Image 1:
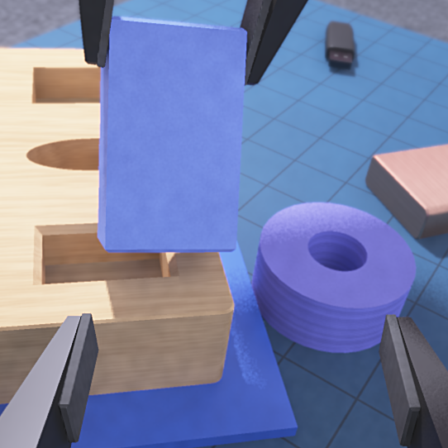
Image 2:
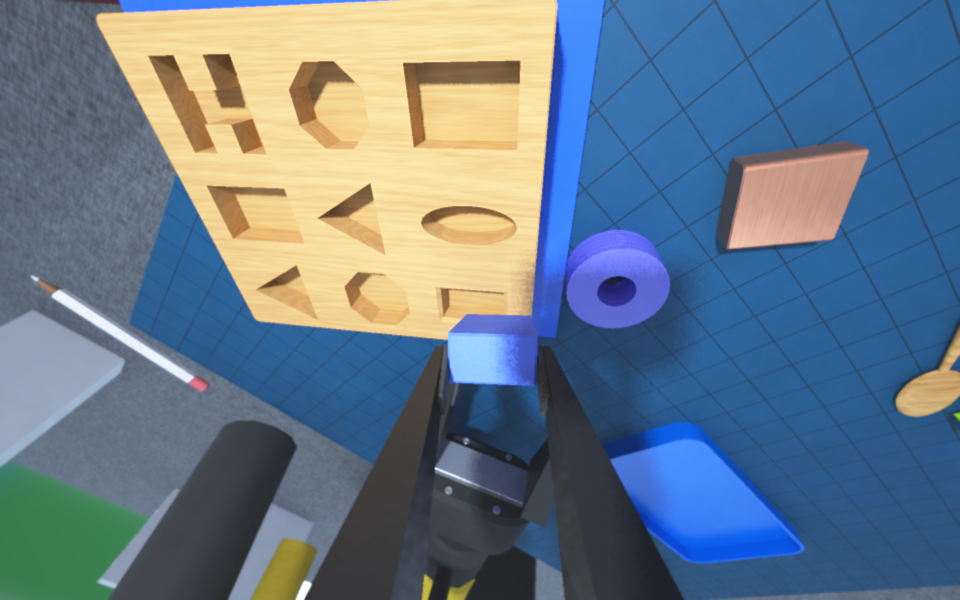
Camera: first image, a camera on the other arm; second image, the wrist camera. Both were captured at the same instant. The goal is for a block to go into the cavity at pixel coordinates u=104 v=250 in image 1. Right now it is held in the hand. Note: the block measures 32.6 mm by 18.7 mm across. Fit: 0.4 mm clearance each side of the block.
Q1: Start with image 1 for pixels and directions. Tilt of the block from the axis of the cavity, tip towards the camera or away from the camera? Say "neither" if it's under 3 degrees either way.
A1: towards

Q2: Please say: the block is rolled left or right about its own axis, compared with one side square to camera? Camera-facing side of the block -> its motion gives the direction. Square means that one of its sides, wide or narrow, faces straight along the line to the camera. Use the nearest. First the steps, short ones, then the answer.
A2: Across its tip, its midline runs from (104, 246) to (221, 246)
Square to the camera, that would run from (104, 244) to (224, 248)
So it's rolled about 12° right
Final answer: right

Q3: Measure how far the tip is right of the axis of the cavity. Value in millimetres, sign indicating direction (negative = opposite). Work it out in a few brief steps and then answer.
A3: Tip at (164, 246), cavity at (104, 250)
Gap along the axis ≈ 7.8 mm
Pushed straight in, it lands at (163, 268)
Its miss has a component of 58.9 px right
Scale that way ≈ 3.76 px/mm
Offset = 58.9 / 3.76 = 15.7 mm
Final answer: 15.7

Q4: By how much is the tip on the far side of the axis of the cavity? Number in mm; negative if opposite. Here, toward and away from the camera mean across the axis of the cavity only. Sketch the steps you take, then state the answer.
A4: Image 1: tip at (164, 246), cavity at (104, 250)
Image 2: tip at (497, 332), cavity at (471, 307)
Let g be the gap along the axis, d the offset away from image 1's camera, and s the offset to the right in image 1
s ≈ 15.7 mm
In image 1 it looks 0.7 mm out along the axis: 0.74 g + 0.67 d - 0.04 s = 0.7
In image 2 it looks 8.3 mm out along the axis: 0.64 g - 0.76 d - 0.11 s = 8.3
Solving: g = 7.8 mm, d = -6.6 mm
Final answer: -6.6

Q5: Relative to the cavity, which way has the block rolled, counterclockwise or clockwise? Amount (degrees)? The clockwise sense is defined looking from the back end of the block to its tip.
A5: counterclockwise, 2 degrees

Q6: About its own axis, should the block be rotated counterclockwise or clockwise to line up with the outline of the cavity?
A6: clockwise
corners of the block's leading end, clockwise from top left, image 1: (101, 241), (213, 241), (231, 252), (108, 252)
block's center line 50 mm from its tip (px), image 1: (171, 47)
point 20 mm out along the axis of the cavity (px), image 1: (104, 190)
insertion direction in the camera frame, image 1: [-0.10, 0.76, 0.64]
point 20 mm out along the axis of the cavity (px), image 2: (464, 333)
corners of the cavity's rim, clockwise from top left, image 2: (439, 290), (503, 295), (503, 324), (442, 319)
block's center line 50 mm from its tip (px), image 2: (492, 356)
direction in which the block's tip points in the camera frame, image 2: [0.09, -0.09, 0.99]
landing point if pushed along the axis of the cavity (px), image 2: (499, 322)

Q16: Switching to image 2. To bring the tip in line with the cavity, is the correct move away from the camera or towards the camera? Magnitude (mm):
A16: towards, 5.5 mm

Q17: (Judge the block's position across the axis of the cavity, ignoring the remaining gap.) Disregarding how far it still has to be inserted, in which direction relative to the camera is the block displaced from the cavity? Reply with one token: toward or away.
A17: away
